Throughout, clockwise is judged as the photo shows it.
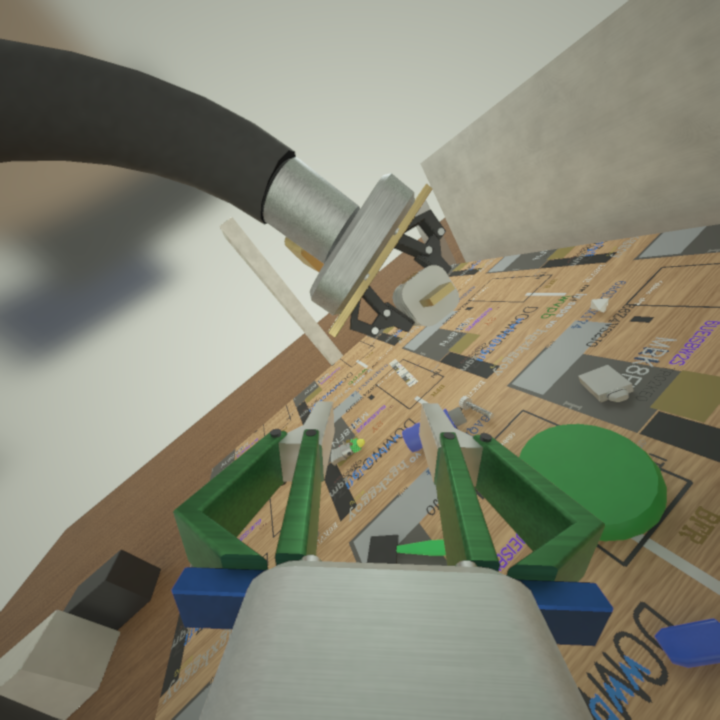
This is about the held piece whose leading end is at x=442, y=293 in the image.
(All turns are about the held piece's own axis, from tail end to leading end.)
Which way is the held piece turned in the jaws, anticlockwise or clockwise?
Clockwise
